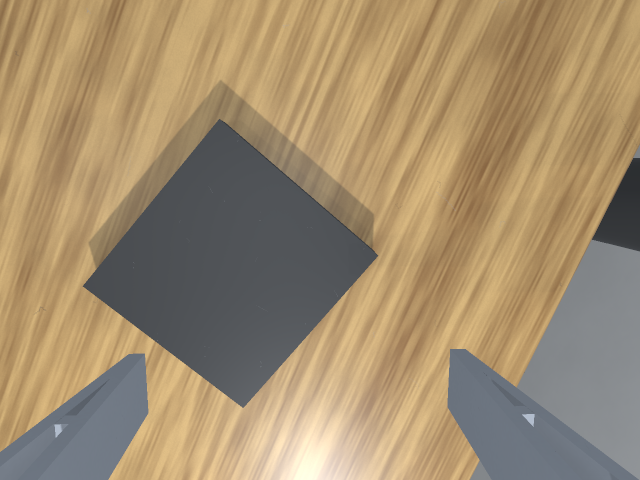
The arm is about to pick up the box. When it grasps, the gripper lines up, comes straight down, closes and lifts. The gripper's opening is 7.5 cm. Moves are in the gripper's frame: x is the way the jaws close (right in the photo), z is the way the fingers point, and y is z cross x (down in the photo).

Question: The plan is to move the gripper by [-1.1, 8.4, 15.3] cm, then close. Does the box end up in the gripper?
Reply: No.
